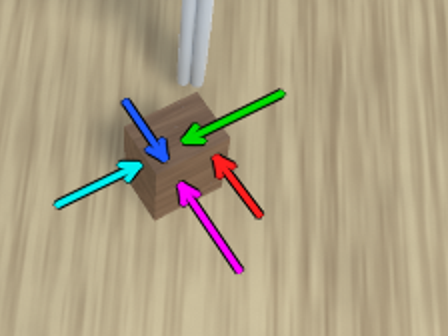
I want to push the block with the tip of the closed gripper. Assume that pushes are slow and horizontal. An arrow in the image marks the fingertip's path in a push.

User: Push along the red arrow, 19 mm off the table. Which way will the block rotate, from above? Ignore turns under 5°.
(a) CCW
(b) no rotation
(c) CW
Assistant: a
